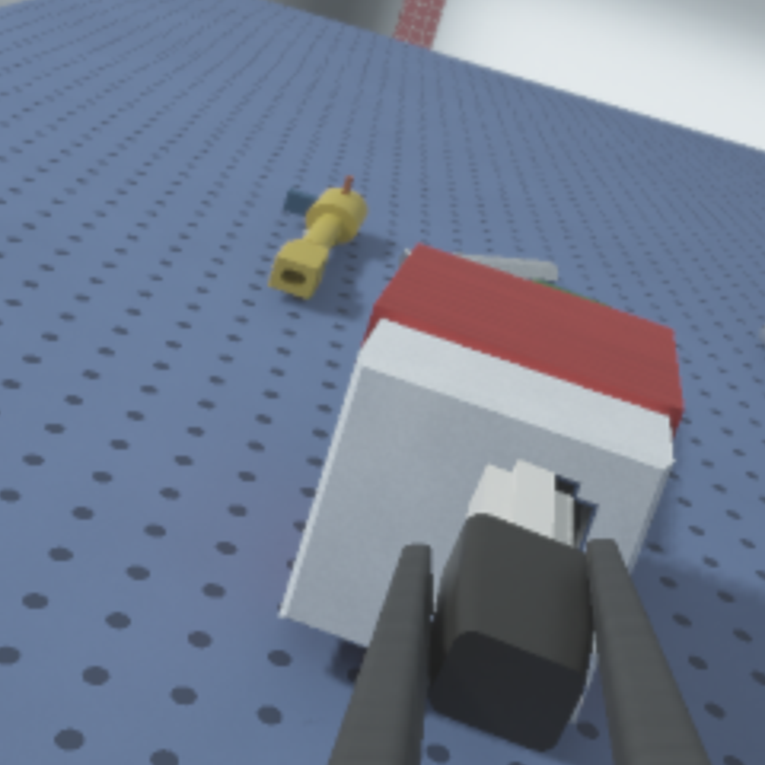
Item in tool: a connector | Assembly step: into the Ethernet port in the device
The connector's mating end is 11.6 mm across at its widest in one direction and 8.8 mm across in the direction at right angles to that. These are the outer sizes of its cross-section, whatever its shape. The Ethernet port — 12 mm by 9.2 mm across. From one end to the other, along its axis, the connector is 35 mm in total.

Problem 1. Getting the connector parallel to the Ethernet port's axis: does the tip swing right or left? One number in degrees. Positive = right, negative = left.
3
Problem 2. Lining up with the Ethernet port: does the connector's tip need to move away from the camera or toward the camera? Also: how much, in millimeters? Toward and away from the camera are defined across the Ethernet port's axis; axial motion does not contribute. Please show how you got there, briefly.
Tip at (520, 500), Ethernet port at (544, 514)
Gap along the axis ≈ 12.2 mm
Pushed straight in, it lands at (527, 459)
Its miss has a component of 50.9 px toward the camera
Scale that way ≈ 6.65 px/mm
Offset = 50.9 / 6.65 = 7.7 mm
Final answer: Away, 7.7 mm
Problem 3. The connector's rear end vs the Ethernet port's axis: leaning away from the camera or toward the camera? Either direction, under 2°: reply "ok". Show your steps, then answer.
If it were straight, the connector would be seen about 27° from end-on
It's seen about 31° from end-on
Its rear end leans 31 - 27 = 4° away from the camera, so its tip points toward the camera
Final answer: Away
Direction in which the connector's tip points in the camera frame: [0.08, -0.26, 0.96]
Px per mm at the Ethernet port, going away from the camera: 6.6
